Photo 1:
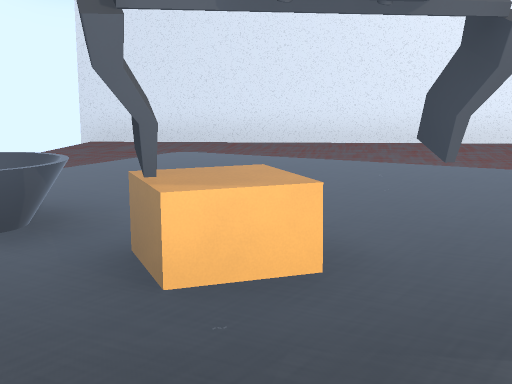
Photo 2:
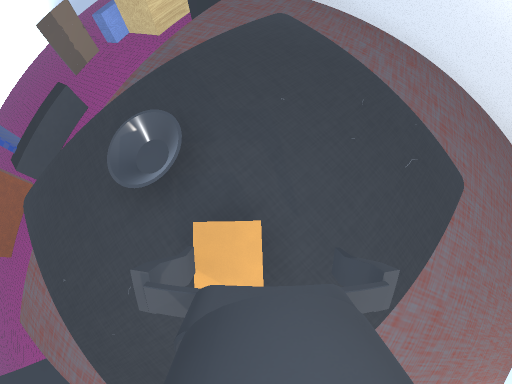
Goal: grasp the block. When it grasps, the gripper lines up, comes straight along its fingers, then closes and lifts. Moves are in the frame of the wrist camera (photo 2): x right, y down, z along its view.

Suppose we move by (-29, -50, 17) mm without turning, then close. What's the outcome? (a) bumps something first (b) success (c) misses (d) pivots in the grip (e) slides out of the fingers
c
